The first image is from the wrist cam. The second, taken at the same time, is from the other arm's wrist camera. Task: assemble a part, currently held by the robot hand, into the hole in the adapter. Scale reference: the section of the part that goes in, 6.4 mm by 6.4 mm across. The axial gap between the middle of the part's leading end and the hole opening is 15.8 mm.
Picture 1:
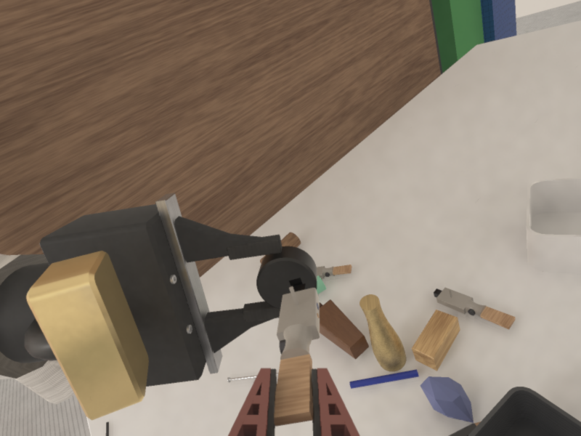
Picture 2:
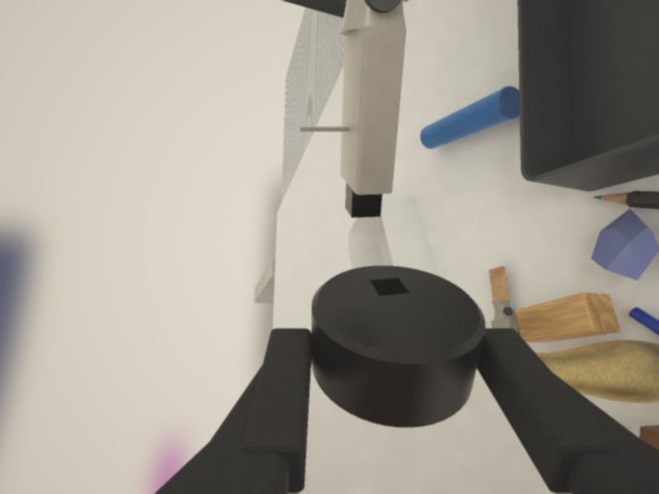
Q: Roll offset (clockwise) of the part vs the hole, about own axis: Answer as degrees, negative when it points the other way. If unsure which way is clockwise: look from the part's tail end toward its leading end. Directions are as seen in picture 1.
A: 2

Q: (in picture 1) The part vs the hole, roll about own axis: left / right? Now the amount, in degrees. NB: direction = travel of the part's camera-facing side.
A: right, 2°

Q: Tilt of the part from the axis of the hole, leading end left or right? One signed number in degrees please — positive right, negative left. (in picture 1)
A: 0

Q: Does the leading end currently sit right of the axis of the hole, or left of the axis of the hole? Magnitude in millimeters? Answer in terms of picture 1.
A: right, 2.8 mm

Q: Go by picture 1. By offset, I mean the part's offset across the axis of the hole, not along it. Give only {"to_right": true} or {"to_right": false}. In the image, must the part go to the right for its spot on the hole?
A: {"to_right": false}

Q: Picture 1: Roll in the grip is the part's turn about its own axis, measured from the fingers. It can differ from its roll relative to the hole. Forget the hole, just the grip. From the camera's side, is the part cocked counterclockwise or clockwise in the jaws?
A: counterclockwise

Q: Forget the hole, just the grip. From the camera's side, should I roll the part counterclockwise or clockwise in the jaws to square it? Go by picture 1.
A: clockwise

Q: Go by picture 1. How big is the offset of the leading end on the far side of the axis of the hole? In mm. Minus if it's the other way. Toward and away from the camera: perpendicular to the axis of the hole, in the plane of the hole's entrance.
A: -7.3

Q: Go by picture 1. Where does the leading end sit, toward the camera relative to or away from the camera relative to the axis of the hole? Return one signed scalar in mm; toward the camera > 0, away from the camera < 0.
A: 7.3
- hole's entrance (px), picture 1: [296, 284]
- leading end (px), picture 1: [301, 289]
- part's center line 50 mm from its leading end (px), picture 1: [296, 365]
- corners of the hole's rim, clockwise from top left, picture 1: [288, 280], [300, 277], [304, 287], [292, 290]
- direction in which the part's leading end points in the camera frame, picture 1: [0.06, -0.36, 0.93]
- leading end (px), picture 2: [362, 212]
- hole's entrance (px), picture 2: [389, 286]
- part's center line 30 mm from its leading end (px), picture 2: [370, 59]
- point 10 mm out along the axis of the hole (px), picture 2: [393, 245]
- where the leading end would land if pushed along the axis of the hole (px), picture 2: [358, 276]
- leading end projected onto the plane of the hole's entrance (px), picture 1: [302, 273]
